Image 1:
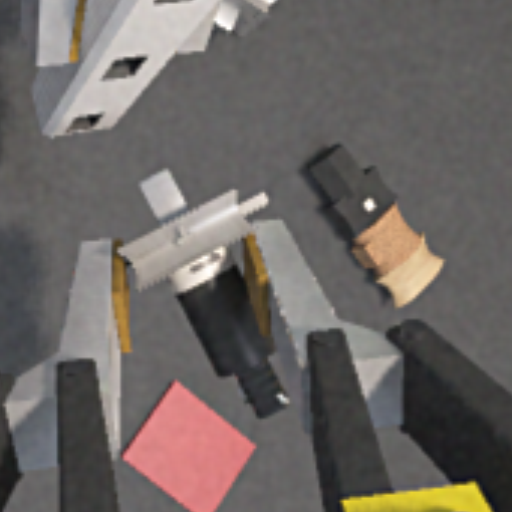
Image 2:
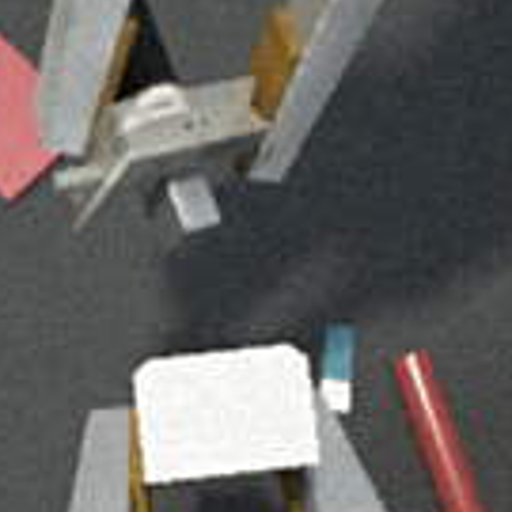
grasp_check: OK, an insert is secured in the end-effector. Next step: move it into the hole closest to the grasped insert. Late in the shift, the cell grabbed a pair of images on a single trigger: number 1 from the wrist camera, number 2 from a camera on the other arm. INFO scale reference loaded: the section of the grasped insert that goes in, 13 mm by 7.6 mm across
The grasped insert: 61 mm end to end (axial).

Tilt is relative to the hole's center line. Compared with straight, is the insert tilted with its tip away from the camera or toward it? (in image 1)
It's tilted with its tip toward the camera.
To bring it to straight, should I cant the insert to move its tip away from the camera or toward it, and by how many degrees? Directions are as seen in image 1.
Tip away from the camera, 6°
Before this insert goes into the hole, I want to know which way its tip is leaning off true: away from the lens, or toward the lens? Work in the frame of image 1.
Toward the lens
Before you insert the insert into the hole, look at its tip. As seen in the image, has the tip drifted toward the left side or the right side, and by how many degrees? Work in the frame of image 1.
The left side, 13 degrees
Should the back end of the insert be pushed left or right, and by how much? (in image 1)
Left, 13°
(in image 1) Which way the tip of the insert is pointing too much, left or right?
It points too much to the left.
